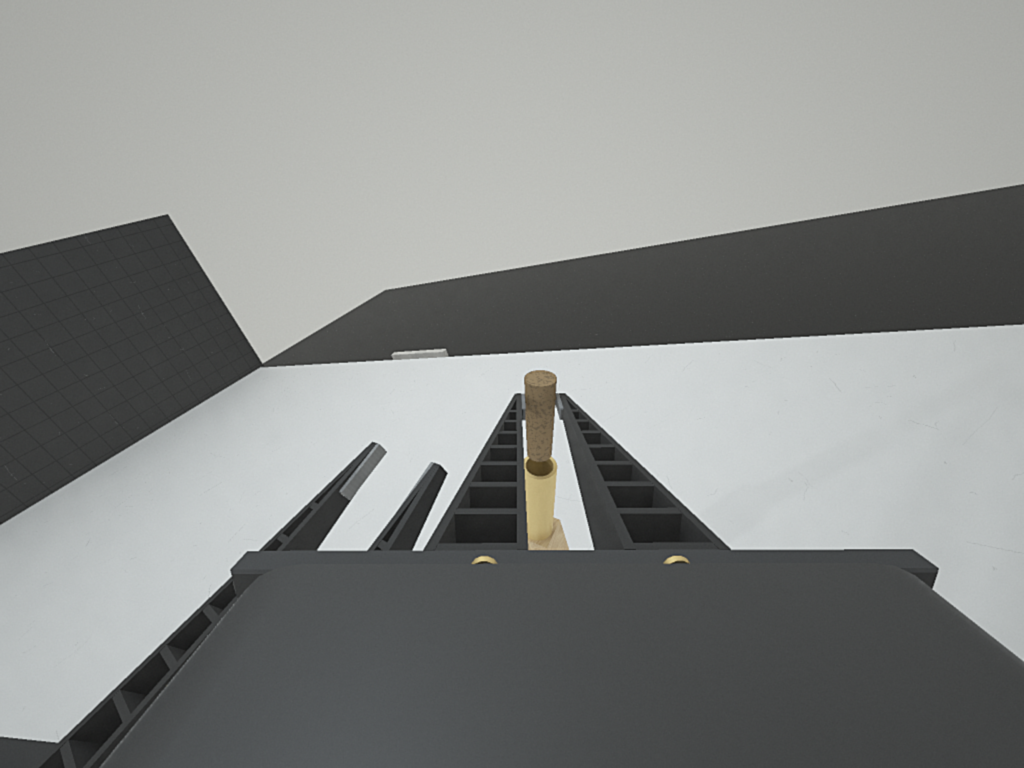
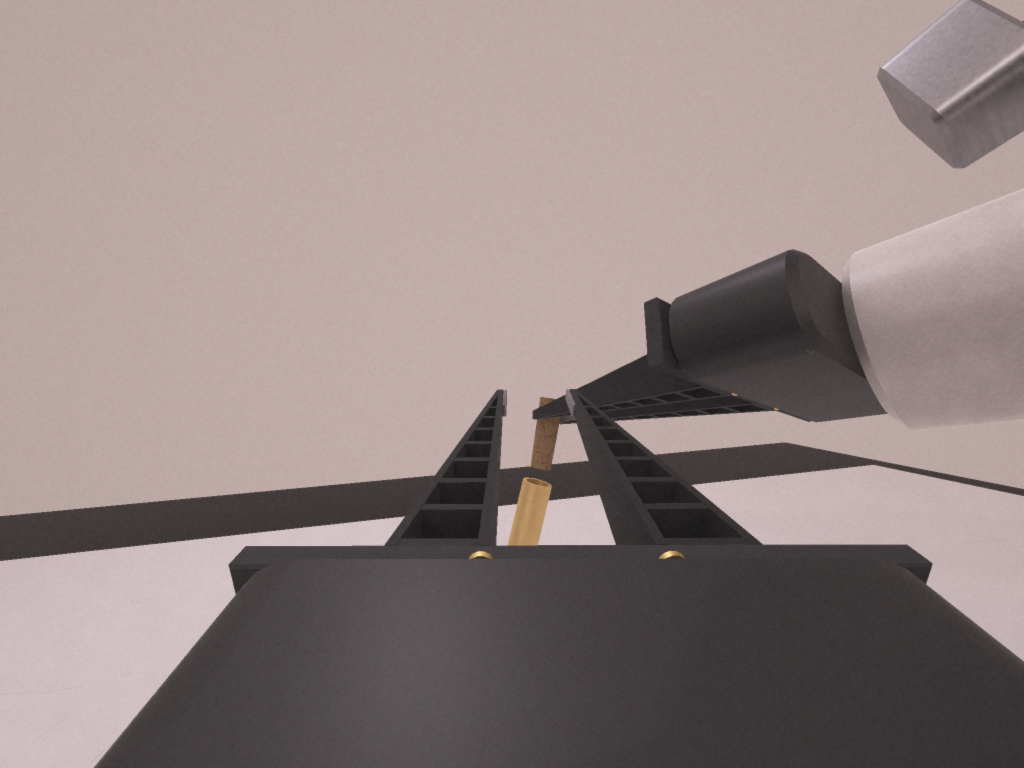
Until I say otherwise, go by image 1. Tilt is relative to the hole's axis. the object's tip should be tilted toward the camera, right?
no

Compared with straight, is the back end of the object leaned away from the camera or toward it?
Away from the camera

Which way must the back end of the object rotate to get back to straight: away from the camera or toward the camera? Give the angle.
Toward the camera, 6°
